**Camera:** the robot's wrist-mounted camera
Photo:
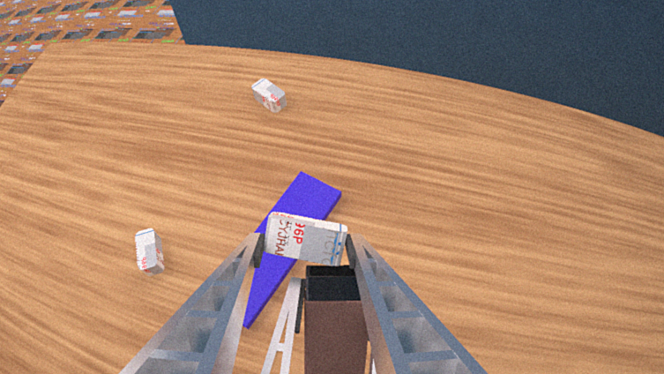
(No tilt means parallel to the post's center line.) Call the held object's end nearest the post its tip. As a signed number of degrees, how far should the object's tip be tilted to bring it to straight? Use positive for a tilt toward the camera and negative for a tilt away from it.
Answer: -9°

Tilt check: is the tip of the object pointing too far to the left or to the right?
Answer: left

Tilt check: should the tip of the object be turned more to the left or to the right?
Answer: right

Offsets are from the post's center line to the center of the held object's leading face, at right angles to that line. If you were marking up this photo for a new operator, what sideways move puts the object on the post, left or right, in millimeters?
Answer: Right, 14.1 mm

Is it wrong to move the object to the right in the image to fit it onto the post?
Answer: No
